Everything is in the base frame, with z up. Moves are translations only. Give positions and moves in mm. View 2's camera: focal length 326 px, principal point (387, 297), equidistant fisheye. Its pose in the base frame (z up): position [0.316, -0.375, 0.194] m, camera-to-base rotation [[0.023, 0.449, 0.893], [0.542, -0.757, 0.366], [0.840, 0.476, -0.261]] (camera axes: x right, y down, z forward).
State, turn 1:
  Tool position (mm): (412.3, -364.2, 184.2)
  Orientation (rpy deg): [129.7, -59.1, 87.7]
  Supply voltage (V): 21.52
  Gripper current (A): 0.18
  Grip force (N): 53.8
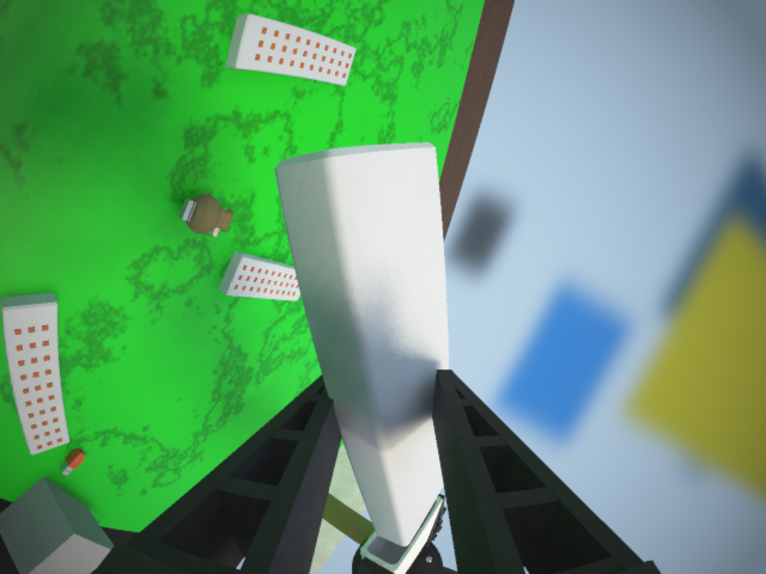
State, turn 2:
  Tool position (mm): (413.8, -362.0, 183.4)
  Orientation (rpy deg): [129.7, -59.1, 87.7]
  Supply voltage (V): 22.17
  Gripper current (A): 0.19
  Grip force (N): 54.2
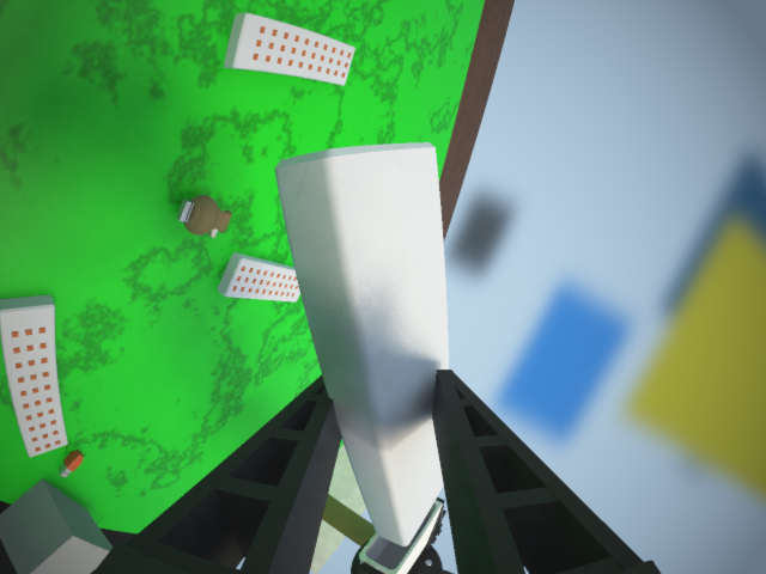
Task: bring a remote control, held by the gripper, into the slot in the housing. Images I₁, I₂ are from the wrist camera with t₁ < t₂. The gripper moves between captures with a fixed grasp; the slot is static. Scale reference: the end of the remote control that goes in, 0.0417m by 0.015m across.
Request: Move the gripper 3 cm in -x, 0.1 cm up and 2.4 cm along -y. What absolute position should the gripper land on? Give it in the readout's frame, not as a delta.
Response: (383.8, -386.0, 184.4)
